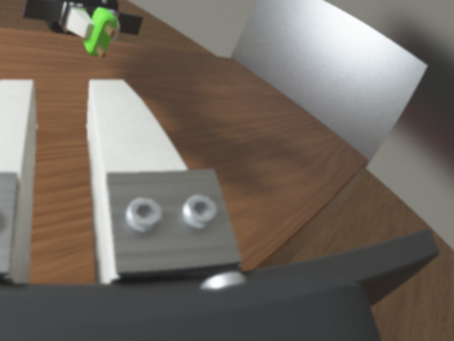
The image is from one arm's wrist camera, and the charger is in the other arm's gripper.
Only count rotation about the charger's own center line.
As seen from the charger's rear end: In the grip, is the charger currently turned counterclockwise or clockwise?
counterclockwise
